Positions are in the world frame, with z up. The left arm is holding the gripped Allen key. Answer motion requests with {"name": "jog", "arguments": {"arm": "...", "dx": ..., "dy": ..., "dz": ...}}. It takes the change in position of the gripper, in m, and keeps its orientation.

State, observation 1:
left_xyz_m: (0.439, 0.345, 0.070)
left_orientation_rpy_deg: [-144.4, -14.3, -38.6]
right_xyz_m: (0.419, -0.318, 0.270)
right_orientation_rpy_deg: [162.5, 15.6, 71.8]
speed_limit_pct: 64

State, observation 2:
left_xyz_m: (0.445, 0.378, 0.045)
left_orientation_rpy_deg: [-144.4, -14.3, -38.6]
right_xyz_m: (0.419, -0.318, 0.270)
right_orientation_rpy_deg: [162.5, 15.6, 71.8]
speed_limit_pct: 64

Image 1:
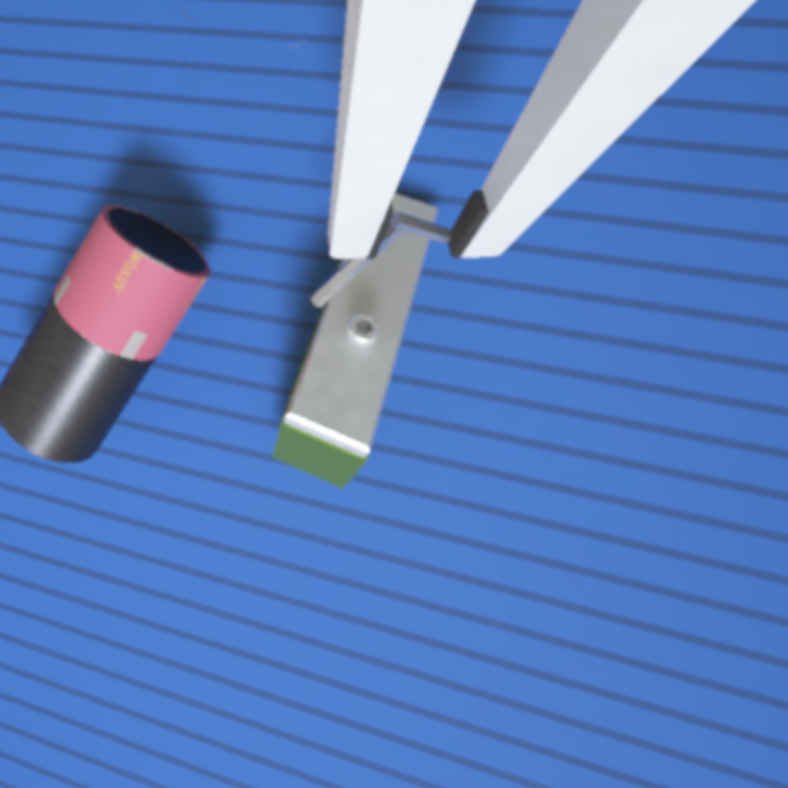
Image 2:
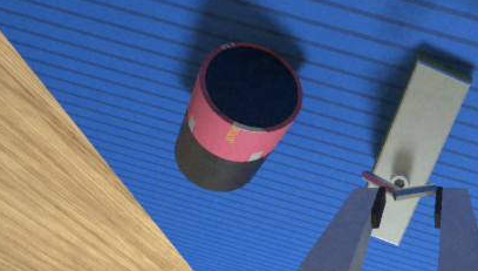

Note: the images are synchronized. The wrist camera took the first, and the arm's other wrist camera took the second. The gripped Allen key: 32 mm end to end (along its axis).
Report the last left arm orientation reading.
[-144.4, -14.3, -38.6]
